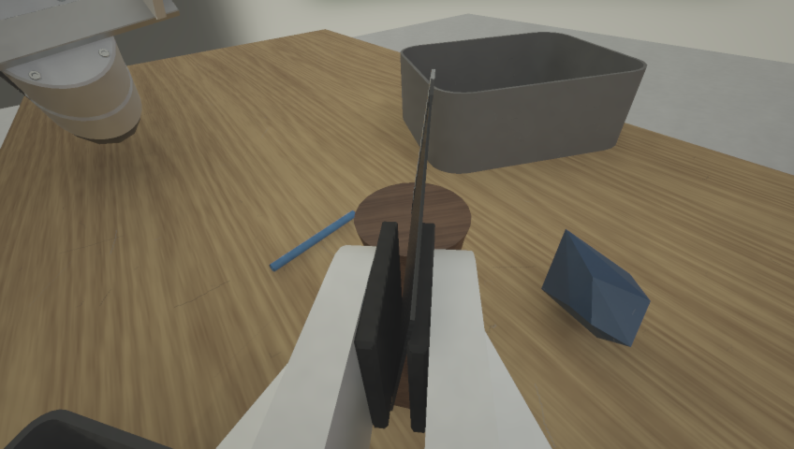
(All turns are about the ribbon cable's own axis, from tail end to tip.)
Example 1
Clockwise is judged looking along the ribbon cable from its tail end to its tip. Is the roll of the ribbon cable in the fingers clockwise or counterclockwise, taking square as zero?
clockwise

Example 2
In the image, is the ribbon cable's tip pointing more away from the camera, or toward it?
away

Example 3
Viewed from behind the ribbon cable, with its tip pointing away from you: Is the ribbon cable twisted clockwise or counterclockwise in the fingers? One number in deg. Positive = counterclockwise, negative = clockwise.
-8.0

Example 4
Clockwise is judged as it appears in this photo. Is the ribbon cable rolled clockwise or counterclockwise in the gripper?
clockwise
